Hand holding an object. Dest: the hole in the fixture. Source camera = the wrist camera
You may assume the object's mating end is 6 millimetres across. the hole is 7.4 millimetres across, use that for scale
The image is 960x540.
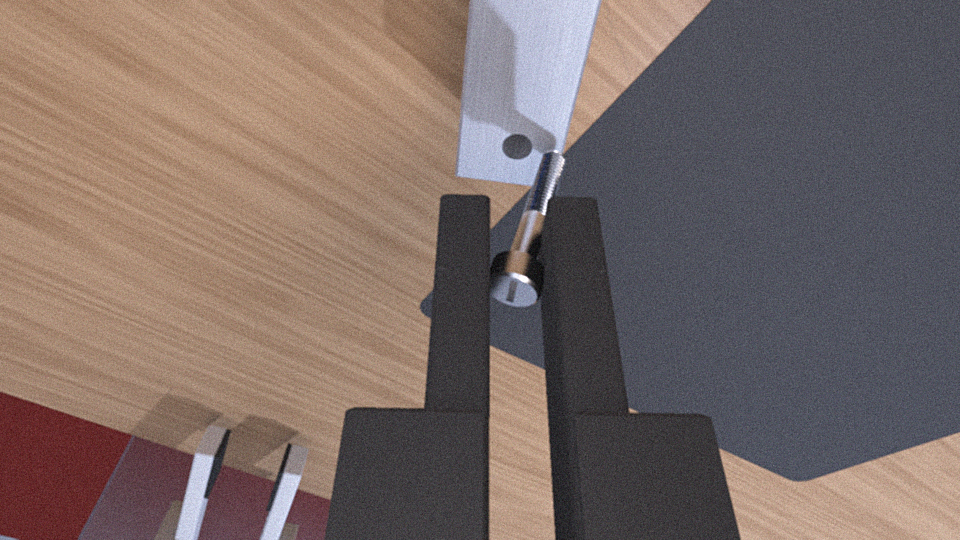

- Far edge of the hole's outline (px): (517, 159)
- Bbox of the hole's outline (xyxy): [501, 133, 532, 159]
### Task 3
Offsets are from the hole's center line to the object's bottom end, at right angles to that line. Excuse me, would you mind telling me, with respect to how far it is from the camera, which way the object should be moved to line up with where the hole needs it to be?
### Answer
Nearer the camera
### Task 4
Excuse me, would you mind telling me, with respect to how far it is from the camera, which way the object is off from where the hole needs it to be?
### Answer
Too far from the camera
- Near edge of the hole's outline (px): (517, 133)
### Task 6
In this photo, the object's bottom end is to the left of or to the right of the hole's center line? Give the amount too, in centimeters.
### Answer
Right, 0.9 cm
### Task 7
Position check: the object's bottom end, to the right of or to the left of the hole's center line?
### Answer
Right
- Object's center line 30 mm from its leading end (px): (523, 255)
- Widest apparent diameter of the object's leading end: 24 px
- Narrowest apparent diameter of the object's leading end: 18 px
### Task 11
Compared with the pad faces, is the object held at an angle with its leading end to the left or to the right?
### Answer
Right
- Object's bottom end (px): (554, 159)
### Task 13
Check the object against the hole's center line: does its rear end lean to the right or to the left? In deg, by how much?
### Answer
Left, 13°
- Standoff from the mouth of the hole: 0.3 cm
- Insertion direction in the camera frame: [0.08, -0.73, 0.68]
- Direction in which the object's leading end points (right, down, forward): [0.29, -0.78, 0.55]
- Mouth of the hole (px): (517, 147)
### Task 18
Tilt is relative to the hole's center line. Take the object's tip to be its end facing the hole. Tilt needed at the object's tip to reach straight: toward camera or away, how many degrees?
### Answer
Away, 6°
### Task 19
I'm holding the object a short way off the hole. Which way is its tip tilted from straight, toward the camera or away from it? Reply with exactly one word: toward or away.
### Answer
toward
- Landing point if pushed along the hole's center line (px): (554, 151)
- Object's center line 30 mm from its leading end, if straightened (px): (555, 248)
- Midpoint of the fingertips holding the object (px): (515, 230)
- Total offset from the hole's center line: 0.9 cm
